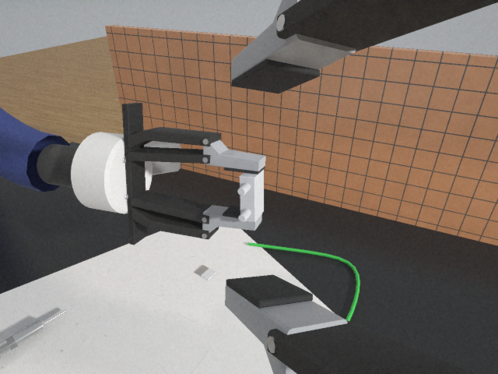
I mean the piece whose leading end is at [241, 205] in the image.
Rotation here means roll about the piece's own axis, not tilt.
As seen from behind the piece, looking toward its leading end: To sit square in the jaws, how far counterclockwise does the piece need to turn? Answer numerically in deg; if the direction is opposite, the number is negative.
4
